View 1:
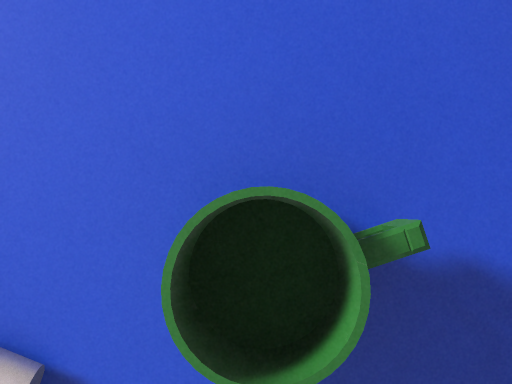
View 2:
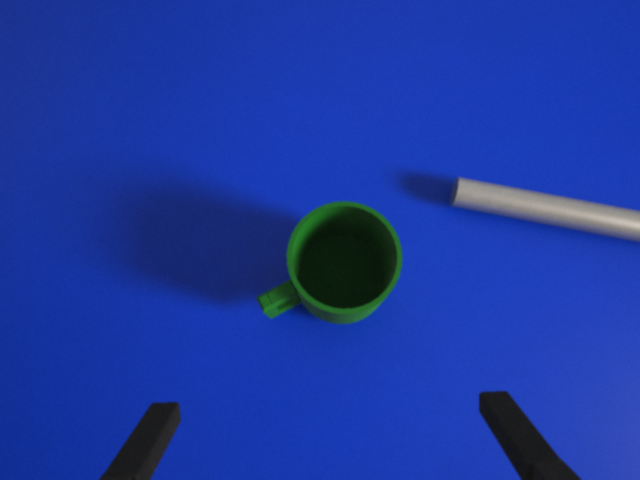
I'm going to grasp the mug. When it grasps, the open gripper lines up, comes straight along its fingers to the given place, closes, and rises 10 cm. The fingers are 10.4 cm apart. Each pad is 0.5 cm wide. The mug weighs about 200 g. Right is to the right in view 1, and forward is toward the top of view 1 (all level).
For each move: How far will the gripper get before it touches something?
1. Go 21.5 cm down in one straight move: All the way
